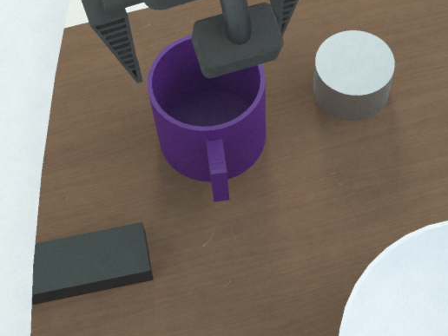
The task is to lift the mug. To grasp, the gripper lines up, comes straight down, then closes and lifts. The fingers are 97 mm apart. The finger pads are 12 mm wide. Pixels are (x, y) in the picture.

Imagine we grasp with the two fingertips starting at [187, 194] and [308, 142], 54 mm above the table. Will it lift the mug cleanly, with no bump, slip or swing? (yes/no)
yes
